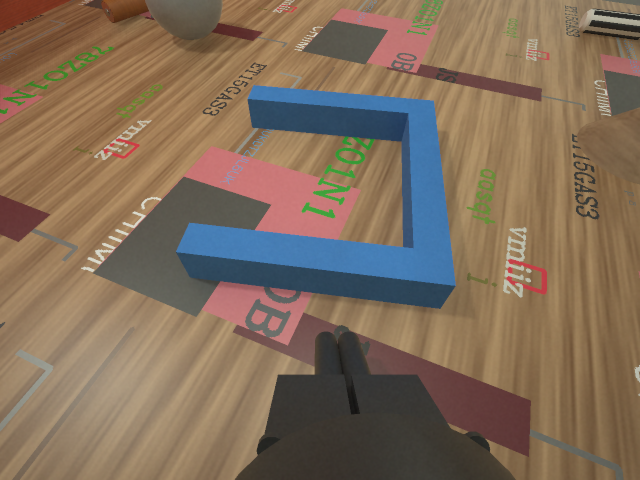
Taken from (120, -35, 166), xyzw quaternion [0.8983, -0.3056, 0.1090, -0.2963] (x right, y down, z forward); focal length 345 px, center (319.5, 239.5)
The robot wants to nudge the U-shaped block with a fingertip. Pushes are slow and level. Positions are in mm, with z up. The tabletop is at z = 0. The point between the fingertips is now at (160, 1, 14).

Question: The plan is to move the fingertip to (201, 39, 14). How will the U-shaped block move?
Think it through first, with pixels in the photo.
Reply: The push goes from (336, 348) to (350, 247).
In the photo, it goes mostly up.
The center of mass is at (357, 179).
The push's line passes through the center of mass.
Pushing up, through the center of mass, slides it with almost no turn.
Answer: It slides along with almost no turn.

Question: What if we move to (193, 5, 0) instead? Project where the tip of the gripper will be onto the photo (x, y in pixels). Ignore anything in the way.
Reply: (378, 312)

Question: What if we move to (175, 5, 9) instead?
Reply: (354, 328)
